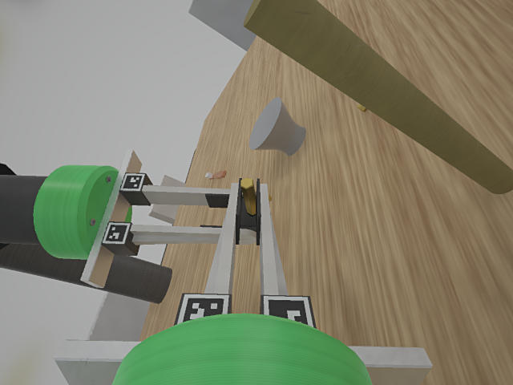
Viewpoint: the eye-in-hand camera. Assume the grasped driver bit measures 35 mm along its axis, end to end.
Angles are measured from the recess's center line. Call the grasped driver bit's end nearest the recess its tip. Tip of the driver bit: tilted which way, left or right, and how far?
7.1° to the right
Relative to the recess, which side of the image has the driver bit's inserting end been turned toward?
Right
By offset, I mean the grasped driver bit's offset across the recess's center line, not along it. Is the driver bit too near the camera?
Yes
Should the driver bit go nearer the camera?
No
